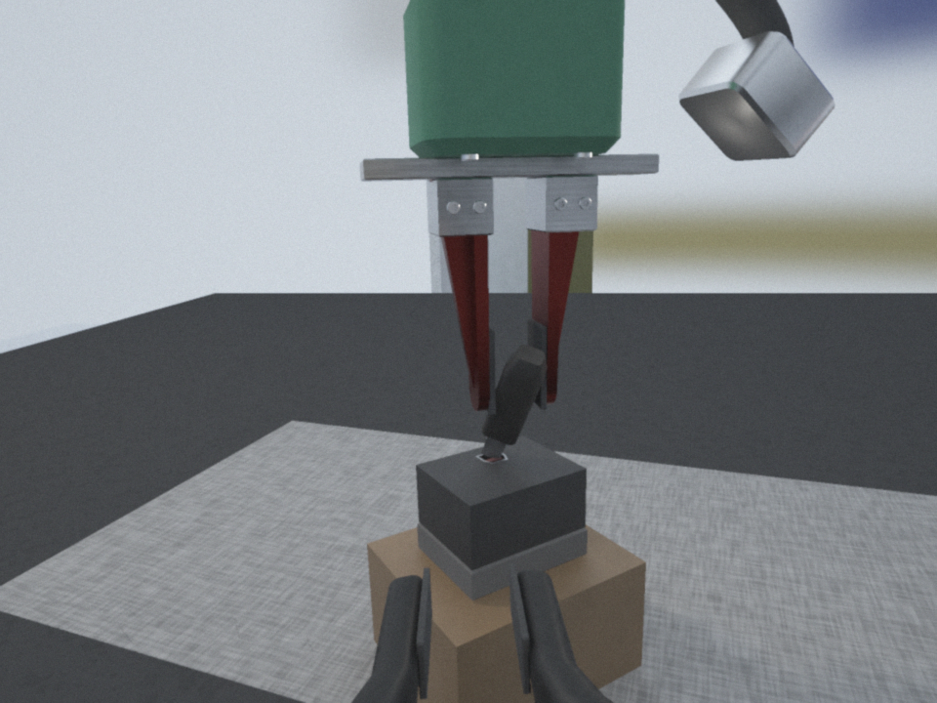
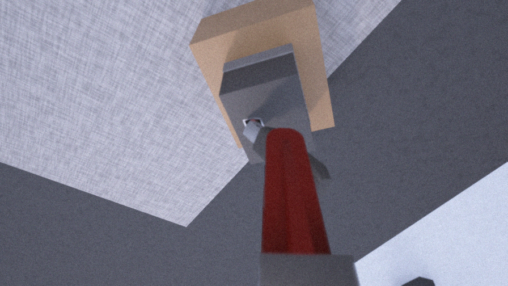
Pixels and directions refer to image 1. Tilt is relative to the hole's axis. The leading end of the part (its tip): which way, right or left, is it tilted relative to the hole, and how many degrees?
Left, 14°

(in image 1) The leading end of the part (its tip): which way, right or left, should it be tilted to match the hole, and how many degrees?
Right, 14°

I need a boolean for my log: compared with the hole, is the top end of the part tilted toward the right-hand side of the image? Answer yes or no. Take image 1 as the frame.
yes

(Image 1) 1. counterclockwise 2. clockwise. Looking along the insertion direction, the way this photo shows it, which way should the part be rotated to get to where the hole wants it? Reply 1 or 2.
2

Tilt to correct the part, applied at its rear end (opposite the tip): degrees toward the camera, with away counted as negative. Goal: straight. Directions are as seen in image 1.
-31°

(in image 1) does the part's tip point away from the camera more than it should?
yes

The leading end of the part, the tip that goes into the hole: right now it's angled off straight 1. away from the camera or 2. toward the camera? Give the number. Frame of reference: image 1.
1

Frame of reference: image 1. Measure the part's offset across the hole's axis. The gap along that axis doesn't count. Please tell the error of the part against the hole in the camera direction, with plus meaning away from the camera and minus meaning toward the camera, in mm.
+1.4 mm
